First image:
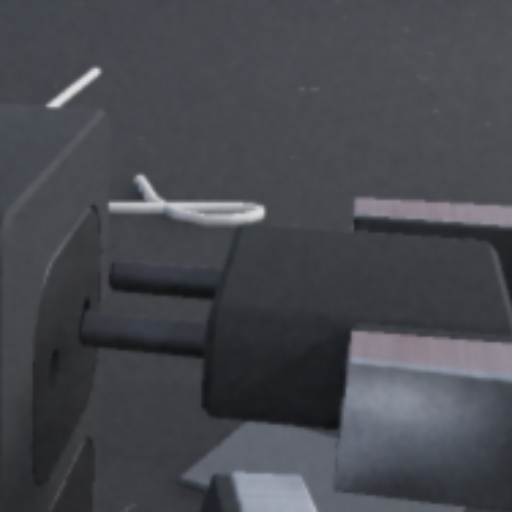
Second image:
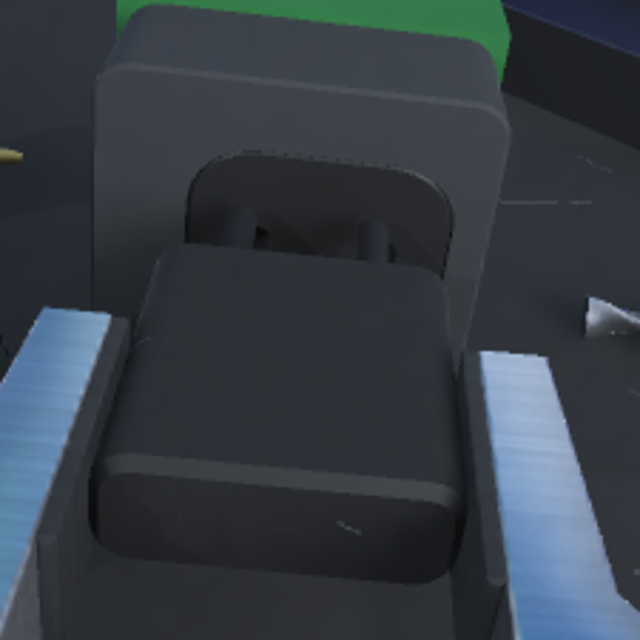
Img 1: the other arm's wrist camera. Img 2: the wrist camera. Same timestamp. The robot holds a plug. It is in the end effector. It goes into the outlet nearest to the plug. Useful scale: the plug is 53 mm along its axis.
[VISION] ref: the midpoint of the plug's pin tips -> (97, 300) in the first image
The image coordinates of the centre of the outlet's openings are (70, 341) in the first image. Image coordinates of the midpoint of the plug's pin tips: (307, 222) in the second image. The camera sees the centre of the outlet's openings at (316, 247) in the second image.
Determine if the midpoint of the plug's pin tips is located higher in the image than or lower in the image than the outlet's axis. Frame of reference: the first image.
higher
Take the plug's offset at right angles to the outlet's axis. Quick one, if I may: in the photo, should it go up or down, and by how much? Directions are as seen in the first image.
Down, 5.9 mm
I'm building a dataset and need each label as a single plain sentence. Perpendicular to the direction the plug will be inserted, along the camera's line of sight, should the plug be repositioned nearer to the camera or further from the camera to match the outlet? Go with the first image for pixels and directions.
It should be repositioned further from the camera.
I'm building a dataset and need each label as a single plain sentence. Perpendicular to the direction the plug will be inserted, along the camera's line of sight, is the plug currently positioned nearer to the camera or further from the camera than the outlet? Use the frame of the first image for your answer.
It is positioned nearer to the camera.
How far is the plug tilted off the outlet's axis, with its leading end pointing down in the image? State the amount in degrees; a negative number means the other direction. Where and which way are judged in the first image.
0
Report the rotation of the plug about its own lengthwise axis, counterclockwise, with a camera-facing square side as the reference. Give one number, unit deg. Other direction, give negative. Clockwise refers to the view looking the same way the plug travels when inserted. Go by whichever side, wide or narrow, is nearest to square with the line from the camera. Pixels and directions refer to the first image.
+23
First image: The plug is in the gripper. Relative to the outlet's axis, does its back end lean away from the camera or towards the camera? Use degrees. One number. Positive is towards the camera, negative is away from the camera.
0
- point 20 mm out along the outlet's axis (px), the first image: (216, 356)
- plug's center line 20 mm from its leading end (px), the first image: (247, 314)
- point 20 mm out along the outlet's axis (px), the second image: (308, 335)
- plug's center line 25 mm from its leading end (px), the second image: (295, 338)
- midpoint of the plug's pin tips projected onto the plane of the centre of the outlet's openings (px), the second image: (309, 207)
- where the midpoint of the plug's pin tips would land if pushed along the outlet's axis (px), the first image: (68, 297)
